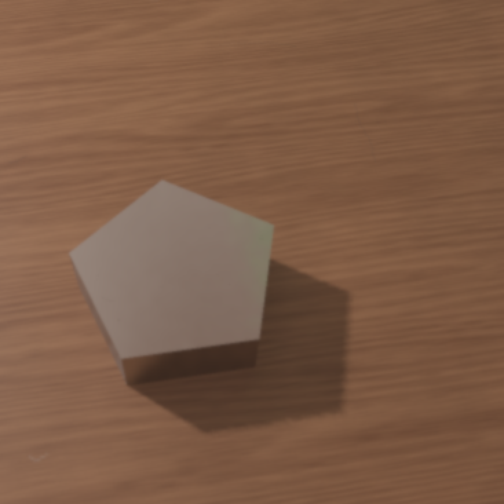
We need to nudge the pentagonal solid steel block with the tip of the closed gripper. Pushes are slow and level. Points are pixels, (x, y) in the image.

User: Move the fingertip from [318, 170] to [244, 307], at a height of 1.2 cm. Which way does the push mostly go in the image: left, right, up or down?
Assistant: down

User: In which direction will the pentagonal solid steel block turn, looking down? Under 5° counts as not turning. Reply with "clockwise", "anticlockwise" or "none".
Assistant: clockwise
